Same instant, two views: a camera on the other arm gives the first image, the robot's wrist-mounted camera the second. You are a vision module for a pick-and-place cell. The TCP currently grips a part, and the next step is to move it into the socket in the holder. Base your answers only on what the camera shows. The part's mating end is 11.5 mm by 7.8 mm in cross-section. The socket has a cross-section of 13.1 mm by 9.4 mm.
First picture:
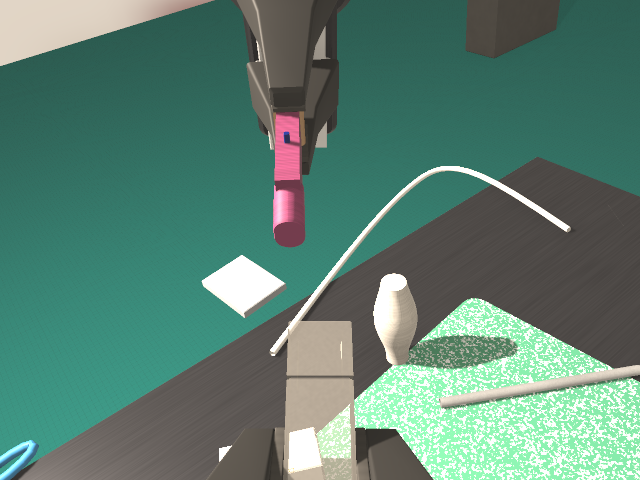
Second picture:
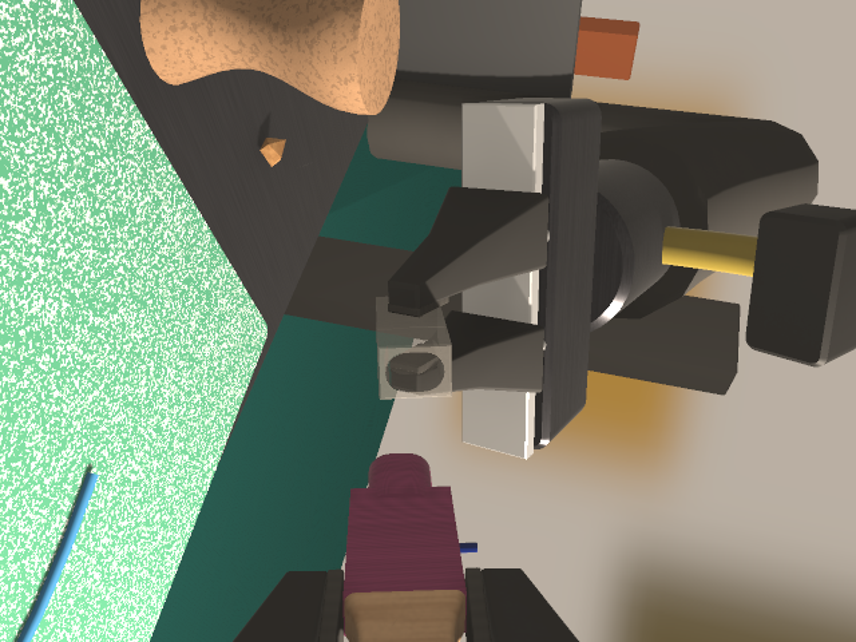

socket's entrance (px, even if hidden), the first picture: (320, 337)
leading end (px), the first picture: (289, 235)
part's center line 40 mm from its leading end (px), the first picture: (289, 122)
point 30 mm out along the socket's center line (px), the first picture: (320, 222)
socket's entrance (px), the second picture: (415, 372)
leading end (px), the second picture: (399, 470)
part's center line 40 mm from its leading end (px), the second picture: (405, 624)
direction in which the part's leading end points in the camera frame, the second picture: [-0.06, -0.34, 0.94]
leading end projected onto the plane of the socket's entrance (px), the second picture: (394, 404)
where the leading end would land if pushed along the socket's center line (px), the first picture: (285, 346)
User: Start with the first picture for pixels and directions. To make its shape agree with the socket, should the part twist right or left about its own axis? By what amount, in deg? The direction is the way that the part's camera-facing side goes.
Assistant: right, 1°
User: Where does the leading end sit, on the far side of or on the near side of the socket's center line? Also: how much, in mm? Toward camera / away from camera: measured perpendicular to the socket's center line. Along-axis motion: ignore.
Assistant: far side, 4.9 mm
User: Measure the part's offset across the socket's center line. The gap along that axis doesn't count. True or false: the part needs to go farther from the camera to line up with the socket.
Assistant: False
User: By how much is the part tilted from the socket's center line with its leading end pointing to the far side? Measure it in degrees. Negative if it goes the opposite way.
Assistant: -1
